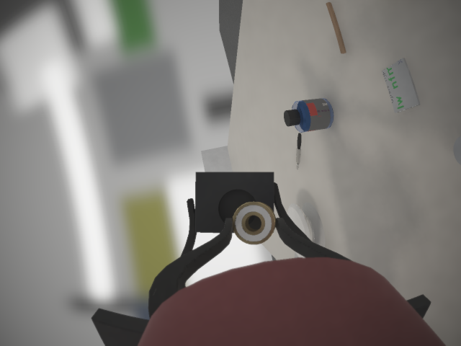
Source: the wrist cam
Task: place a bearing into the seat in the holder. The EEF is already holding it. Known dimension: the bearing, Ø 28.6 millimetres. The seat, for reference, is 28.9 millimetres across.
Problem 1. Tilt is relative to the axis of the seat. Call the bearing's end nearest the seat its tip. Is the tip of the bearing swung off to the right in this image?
Yes.
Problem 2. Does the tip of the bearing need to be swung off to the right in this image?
No.
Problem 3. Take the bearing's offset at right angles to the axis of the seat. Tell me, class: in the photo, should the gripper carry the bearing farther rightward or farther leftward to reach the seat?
It should carry it farther leftward.
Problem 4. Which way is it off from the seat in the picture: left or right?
Right
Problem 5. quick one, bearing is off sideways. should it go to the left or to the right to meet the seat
to the left
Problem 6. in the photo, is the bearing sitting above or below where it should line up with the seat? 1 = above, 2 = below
2
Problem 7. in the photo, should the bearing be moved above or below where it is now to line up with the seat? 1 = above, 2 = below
1
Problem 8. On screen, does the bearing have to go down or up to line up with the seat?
Up
